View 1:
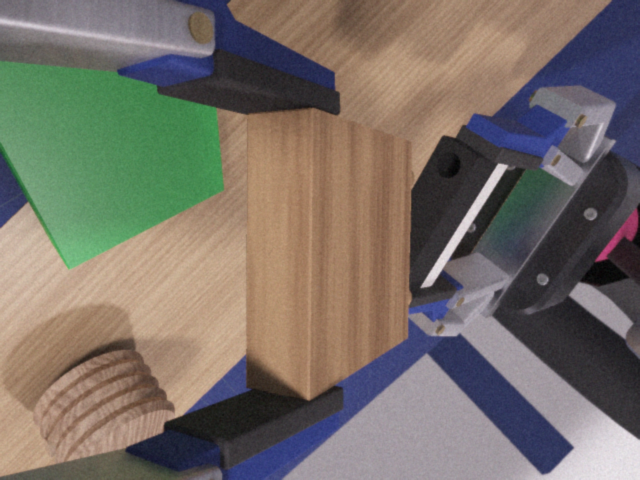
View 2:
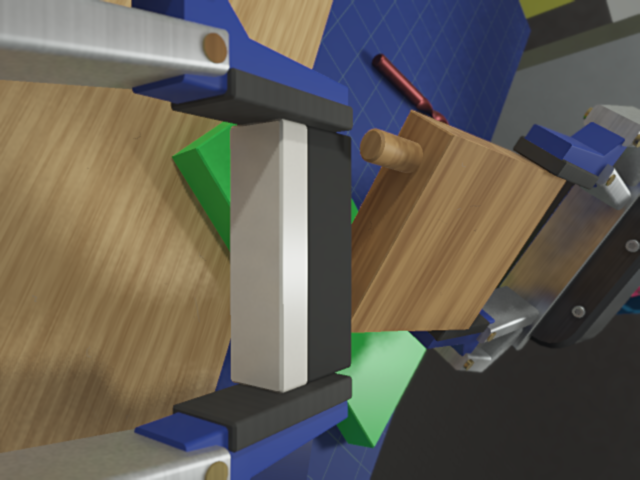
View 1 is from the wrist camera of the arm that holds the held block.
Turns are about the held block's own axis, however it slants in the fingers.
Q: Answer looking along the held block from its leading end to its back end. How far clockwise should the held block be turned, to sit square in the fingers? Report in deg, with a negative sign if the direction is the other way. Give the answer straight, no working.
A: 2
